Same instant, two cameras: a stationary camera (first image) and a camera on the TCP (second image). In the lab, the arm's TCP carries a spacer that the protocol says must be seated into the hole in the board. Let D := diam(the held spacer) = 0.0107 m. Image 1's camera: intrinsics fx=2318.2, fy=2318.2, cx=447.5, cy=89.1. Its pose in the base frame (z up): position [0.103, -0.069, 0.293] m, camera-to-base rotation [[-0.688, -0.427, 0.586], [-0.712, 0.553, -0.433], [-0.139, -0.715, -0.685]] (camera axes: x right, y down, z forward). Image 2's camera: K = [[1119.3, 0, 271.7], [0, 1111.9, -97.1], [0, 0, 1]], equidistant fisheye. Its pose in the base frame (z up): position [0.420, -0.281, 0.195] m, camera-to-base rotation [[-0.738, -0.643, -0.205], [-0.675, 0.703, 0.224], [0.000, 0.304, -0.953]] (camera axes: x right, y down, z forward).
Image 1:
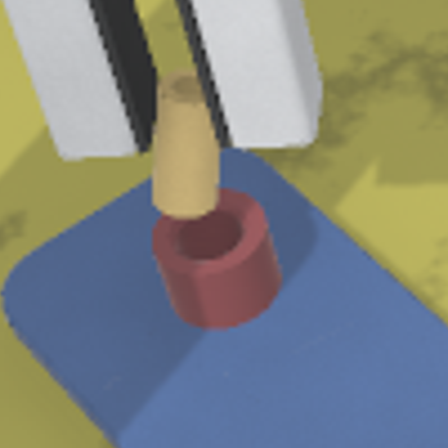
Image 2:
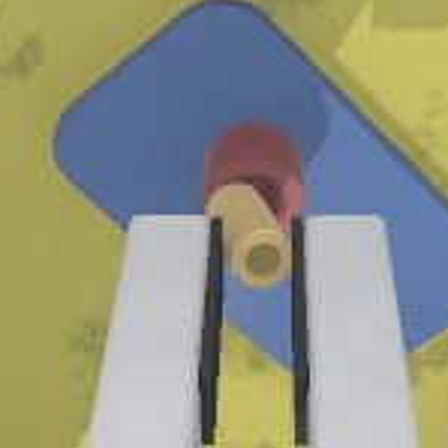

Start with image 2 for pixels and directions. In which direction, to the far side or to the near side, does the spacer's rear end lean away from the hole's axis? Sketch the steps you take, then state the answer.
Tip at (234, 210)
20 mm back along its center line: (260, 254)
If it were straight, that would be at (231, 276)
The difference has a component of 19.0 px to the near side
At about 4.79 px/mm, that's 19.0 / 4.79 = 4.0 mm
Its rear end leans asin(4.0 / 20) = 12° that way, so its tip points to the far side
Answer: near side
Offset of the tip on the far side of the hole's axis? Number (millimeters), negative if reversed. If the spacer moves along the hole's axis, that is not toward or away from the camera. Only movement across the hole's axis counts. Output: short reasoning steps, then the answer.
Image 2: tip at (234, 210), hole at (252, 202)
Image 1: tip at (184, 198), hole at (208, 231)
Let g be the gap along the axis, d the offset away from image 2's camera, and s the offset to the right in image 2
s ≈ -3.2 mm
In image 2 it looks 1.6 mm out along the axis: 0.55 g + 0.84 d + 0.01 s = 1.6
In image 1 it looks 6.4 mm out along the axis: 0.71 g - 0.65 d - 0.28 s = 6.4
Solving: g = 6.0 mm, d = -2.0 mm
Answer: -2.0
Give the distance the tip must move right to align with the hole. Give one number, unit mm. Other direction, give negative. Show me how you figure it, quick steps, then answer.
Tip at (234, 210), hole at (252, 202)
Gap along the axis ≈ 6.0 mm
Pushed straight in, it lands at (235, 193)
Its miss has a component of 17.1 px left
Scale that way ≈ 5.4 px/mm
Offset = 17.1 / 5.4 = 3.2 mm
Answer: 3.2
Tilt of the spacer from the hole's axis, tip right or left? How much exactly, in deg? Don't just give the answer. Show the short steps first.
Tip at (234, 210)
20 mm back along its center line: (260, 254)
If it were straight, that would be at (231, 276)
The difference has a component of 27.9 px right
At about 6.1 px/mm, that's 27.9 / 6.1 = 4.6 mm
Its rear end leans asin(4.6 / 20) = 13° that way, so its tip points left
Answer: left, 13 degrees
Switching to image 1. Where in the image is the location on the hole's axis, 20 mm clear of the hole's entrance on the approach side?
(182, 146)
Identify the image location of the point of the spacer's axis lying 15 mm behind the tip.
(189, 123)
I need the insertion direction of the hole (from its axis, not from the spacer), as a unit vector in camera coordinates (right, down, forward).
[0.14, 0.72, 0.68]
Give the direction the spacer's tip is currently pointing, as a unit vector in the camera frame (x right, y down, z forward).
[-0.11, 0.83, 0.55]
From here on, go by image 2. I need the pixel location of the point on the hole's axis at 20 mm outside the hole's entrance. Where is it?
(250, 265)
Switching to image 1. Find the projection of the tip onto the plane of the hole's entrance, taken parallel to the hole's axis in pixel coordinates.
(192, 222)
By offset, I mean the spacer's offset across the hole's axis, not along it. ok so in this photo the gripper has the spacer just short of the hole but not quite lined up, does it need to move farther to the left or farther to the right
farther to the right
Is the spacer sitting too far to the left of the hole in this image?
Yes
